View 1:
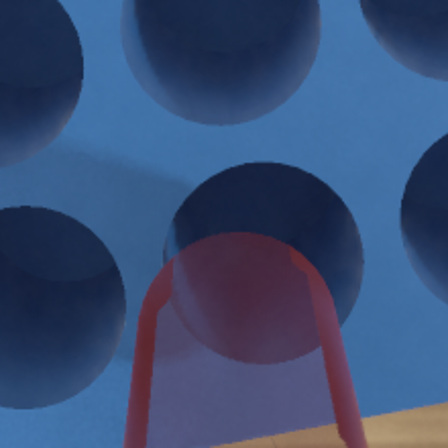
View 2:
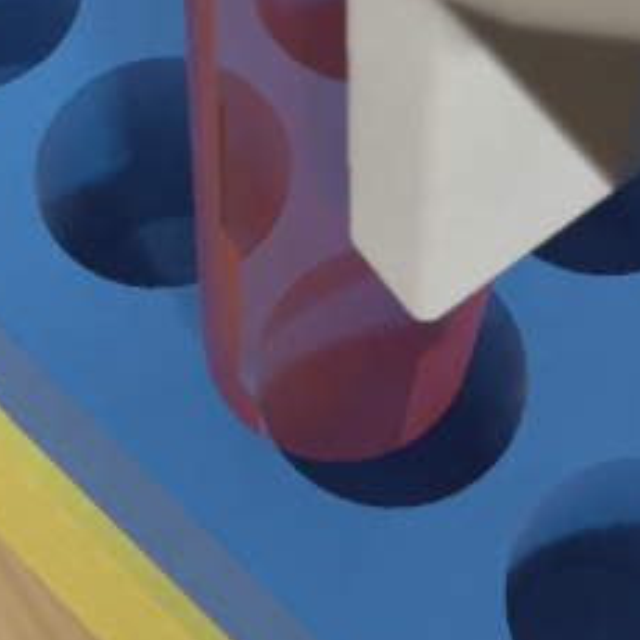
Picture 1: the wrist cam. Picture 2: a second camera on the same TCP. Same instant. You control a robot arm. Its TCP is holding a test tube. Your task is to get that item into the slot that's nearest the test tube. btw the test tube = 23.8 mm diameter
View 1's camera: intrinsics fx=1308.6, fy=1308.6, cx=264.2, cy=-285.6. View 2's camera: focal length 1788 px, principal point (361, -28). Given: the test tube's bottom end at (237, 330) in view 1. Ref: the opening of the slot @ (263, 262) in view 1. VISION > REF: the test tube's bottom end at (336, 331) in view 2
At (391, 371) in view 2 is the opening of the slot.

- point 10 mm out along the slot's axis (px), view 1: (264, 297)
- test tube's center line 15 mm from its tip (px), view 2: (344, 264)
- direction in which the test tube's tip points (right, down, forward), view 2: [-0.06, 0.53, 0.84]
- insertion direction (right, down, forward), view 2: [-0.02, 0.54, 0.84]
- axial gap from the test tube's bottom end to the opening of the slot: 10 mm
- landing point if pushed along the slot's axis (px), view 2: (335, 369)
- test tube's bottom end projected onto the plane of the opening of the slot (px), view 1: (237, 295)

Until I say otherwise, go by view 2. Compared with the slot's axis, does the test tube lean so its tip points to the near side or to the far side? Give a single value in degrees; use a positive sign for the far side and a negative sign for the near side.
0

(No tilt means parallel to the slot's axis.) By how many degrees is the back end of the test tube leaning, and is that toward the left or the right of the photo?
2°, toward the right.

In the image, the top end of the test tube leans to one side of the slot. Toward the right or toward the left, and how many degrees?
Toward the right, 2°

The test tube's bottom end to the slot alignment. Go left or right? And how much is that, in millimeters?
5 mm right

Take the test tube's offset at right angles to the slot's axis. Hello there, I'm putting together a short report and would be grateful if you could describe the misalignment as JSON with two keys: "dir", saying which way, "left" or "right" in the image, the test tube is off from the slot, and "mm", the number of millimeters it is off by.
{"dir": "left", "mm": 5}
